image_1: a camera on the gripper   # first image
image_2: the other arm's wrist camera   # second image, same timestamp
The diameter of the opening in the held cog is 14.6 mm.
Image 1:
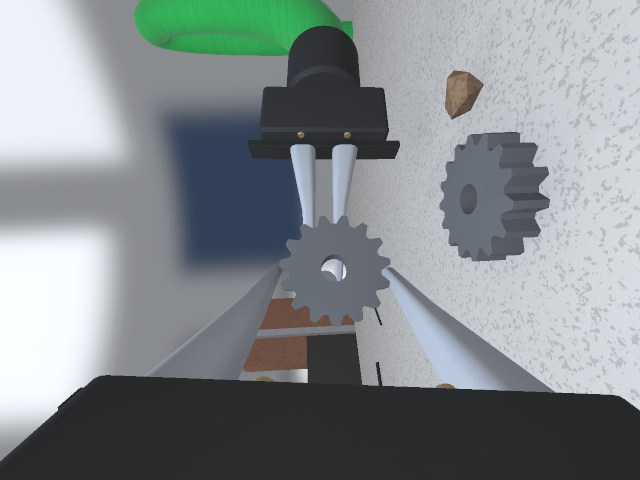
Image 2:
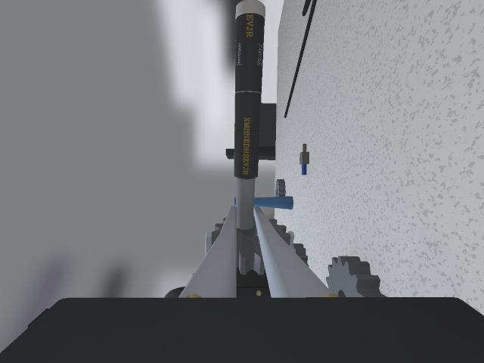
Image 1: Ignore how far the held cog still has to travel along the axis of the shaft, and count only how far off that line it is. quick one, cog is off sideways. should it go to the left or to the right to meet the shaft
to the left
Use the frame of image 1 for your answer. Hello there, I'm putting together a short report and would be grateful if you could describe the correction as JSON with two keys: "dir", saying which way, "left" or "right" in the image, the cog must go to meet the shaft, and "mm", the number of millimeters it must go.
{"dir": "left", "mm": 5.0}
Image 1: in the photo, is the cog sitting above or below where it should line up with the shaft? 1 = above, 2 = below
1
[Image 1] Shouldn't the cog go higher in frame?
No
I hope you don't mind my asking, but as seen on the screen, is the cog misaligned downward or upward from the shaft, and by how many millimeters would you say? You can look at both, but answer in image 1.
Upward, 6.0 mm
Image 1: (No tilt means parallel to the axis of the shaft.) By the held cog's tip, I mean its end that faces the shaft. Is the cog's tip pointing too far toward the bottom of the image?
No
